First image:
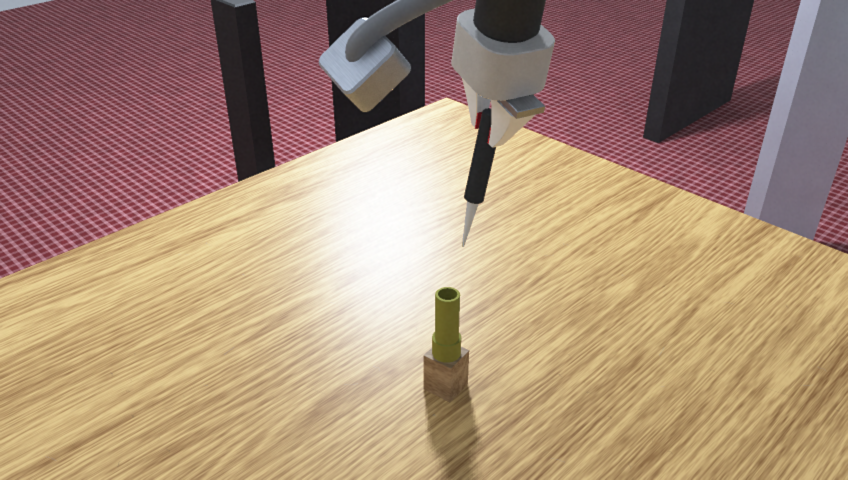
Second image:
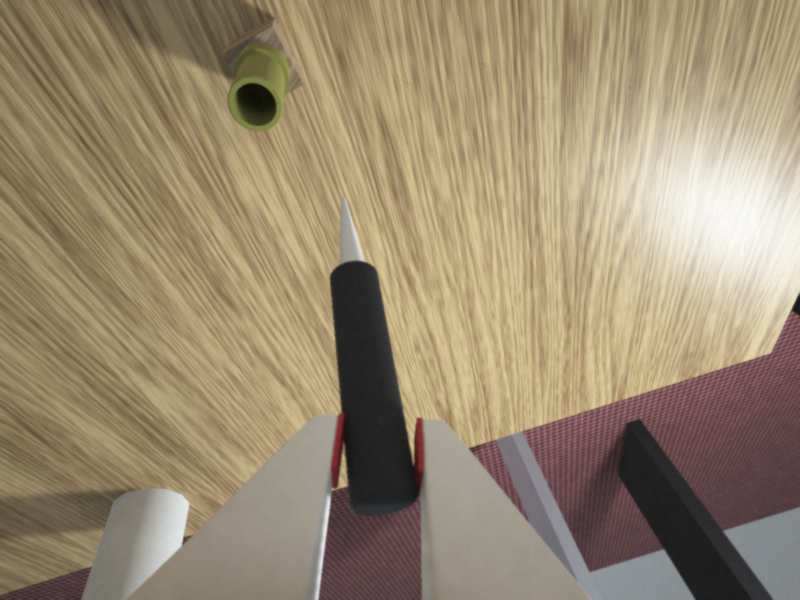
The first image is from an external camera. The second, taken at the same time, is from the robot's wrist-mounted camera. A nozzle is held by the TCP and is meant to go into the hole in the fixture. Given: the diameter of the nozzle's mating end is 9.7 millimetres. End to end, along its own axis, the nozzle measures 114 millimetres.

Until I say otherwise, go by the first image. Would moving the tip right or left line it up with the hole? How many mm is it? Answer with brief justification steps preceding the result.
Tip at x=462, y=246, hole at x=447, y=294
Gap along the axis ≈ 16.8 mm
Pushed straight in, it lands at x=462, y=263
Its miss has a component of 13.8 px right
Scale that way ≈ 1.27 px/mm
Offset = 13.8 / 1.27 = 10.9 mm
Final answer: 10.9 mm left
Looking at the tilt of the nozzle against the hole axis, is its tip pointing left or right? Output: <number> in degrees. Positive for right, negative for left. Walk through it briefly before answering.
Tip at x=462, y=246
50 mm back along its center line: x=475, y=190
If it were straight, that would be at x=464, y=192
The difference has a component of 10.9 px right
At about 1.31 px/mm, that's 10.9 / 1.31 = 8.3 mm
Its rear end leans asin(8.3 / 50) = 10° that way, so its tip points left
Final answer: -10
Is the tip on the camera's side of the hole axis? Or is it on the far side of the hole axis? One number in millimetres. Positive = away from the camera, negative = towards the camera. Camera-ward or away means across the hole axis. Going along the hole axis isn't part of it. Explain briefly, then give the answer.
The first image: tip at x=462, y=246, hole at x=447, y=294
The second image: tip at x=343, y=198, hole at x=255, y=105
Let g be the gap along the axis, d the offset away from the first image's camera, and s the offset to the right in the first image
s ≈ 10.9 mm
In the first image it looks 38.1 mm out along the axis: 0.79 g + 0.61 d - 0.01 s = 38.1
In the second image it looks 38.5 mm across the axis (right is positive): 0.99 d - 0.16 s = 38.5
Solving: g = 17.0 mm, d = 40.7 mm
Final answer: 40.7
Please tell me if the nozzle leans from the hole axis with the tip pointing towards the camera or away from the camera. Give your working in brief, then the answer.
Tip at x=462, y=246
50 mm back along its center line: x=475, y=190
If it were straight, that would be at x=464, y=192
The difference has a component of 2.9 px away from the camera
At about 0.65 px/mm, that's 2.9 / 0.65 = 4.5 mm
Its rear end leans asin(4.5 / 50) = 5° that way, so its tip points towards the camera
Final answer: Towards
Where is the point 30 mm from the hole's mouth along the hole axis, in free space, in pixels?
x=448, y=262
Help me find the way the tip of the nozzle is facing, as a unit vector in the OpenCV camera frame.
[-0.17, 0.86, 0.48]
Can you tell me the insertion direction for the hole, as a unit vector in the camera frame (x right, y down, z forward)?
[0.00, 0.83, 0.55]
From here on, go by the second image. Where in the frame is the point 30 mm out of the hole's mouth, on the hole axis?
x=249, y=131
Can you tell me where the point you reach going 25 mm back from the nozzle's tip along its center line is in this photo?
x=349, y=241
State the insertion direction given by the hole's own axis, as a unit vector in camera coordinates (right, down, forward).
[-0.19, -0.61, 0.77]
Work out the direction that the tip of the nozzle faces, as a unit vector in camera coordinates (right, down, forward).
[-0.17, -0.75, 0.64]
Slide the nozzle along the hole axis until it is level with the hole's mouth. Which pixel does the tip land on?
x=339, y=181
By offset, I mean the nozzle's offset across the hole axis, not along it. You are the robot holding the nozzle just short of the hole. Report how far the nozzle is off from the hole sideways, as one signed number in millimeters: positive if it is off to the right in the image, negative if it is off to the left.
+31.0 mm
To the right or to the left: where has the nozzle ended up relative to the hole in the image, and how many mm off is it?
To the right, 31.0 mm
